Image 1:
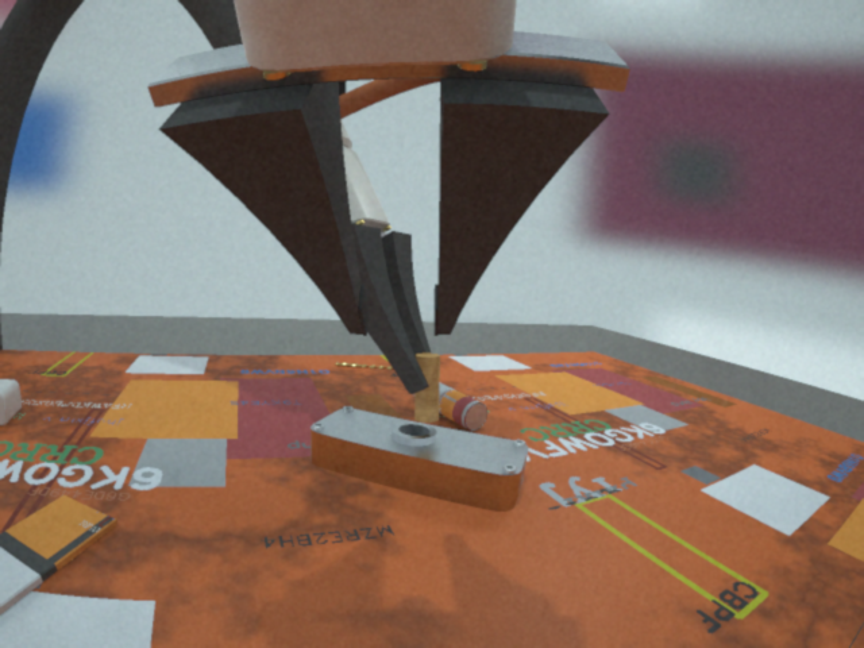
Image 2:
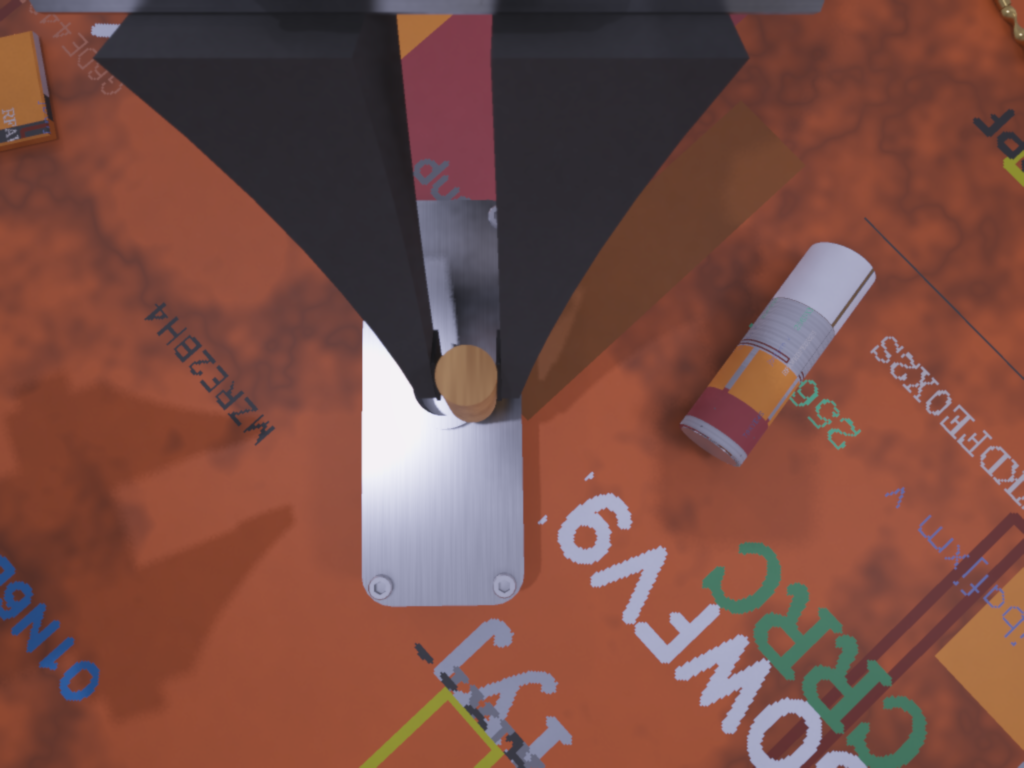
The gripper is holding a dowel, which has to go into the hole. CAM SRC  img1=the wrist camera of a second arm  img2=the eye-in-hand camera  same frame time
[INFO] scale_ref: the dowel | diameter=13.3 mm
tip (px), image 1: [426, 418]
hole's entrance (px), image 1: [414, 429]
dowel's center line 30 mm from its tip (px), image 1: [427, 365]
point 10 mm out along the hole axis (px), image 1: [415, 412]
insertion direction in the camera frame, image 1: [-0.08, 0.99, 0.15]
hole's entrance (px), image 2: [442, 385]
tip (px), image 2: [471, 398]
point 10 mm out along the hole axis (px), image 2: [438, 382]
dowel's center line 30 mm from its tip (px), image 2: [467, 379]
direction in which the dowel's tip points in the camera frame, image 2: [-0.03, 0.16, 0.99]
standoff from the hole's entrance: 0.005 m
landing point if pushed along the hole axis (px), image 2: [472, 399]
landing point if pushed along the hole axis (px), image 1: [426, 426]
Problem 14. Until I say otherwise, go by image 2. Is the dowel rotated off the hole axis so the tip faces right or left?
left
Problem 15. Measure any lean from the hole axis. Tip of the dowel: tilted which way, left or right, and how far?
2° to the left
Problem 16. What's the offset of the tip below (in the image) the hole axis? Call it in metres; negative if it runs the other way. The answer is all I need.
0.004
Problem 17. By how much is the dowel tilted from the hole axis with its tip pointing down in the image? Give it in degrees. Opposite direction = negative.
5
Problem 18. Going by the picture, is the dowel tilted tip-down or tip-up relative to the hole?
tip-down
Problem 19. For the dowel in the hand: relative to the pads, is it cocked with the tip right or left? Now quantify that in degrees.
left, 2°
